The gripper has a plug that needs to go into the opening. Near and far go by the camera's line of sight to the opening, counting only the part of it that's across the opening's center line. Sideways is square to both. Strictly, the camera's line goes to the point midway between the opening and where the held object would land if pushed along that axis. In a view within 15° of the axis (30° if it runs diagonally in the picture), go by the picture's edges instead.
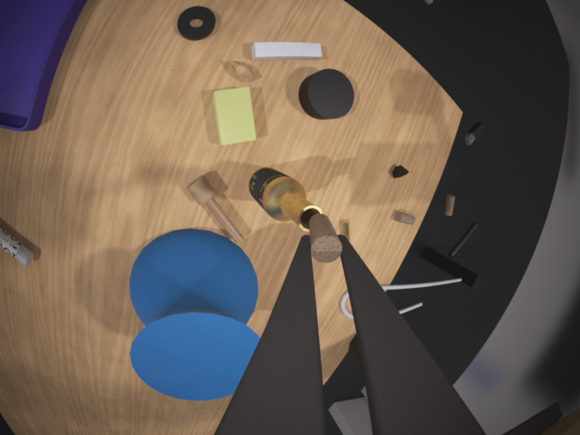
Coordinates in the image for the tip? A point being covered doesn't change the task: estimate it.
[319, 223]
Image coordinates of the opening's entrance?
[310, 218]
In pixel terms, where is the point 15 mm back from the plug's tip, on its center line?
[323, 236]
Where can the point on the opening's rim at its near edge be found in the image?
[302, 212]
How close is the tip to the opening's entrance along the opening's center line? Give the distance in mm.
10 mm
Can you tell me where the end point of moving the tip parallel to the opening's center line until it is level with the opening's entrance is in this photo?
[310, 216]
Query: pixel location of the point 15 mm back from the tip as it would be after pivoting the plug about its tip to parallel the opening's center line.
[334, 234]
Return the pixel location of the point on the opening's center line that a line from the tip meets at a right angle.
[319, 225]
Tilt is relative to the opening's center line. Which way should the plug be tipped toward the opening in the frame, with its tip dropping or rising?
dropping
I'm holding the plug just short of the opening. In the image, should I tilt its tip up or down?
Down
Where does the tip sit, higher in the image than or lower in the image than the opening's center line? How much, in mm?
higher, 1 mm
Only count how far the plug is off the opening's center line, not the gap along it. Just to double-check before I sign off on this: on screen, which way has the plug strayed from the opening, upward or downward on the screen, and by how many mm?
Upward, 1 mm
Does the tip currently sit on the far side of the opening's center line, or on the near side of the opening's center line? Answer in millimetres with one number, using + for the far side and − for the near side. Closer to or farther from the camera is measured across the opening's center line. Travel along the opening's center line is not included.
-1
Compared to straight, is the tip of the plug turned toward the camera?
No
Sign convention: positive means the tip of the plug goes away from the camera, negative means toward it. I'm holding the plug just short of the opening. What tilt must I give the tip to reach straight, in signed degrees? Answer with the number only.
-14.2
